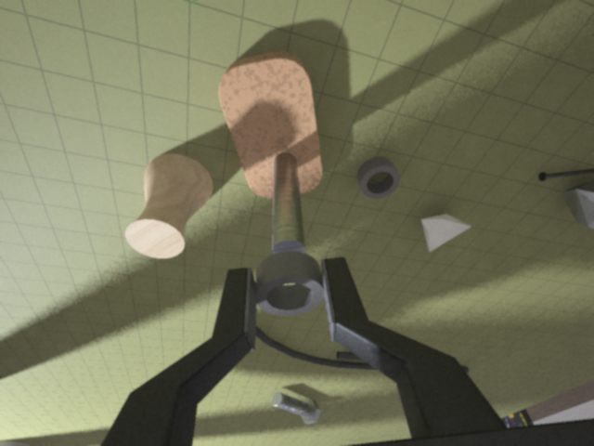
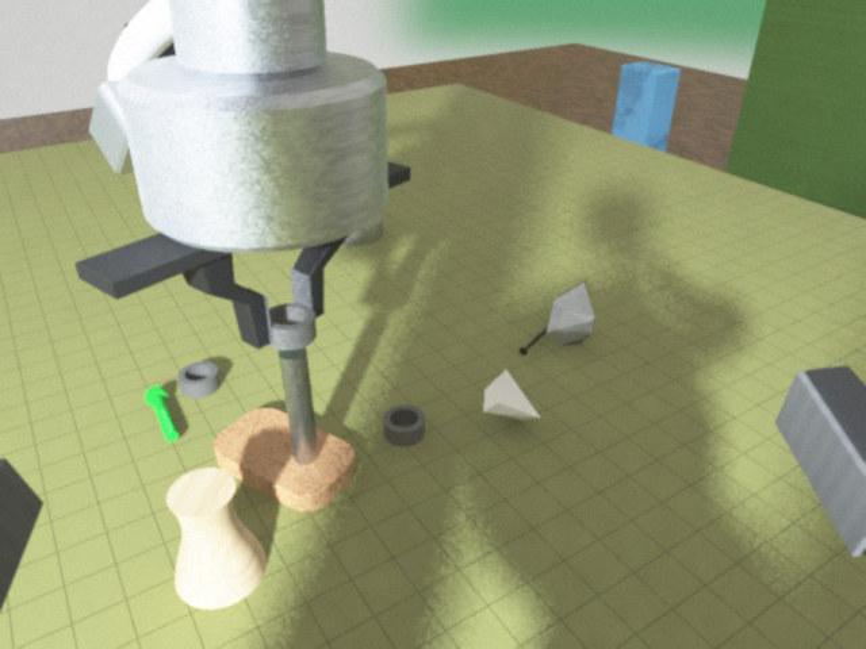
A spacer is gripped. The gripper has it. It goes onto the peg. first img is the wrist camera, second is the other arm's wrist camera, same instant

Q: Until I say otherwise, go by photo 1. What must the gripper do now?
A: It's lined up and straight, so push it straight on.
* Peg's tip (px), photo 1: (288, 251)
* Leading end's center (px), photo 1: (288, 272)
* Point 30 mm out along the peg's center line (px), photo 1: (292, 338)
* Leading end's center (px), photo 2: (290, 336)
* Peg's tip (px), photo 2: (292, 351)
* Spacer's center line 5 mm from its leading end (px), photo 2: (289, 325)
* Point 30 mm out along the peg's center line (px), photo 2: (283, 286)
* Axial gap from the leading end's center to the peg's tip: 8 mm
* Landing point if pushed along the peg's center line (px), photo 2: (292, 352)
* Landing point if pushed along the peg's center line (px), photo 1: (287, 253)
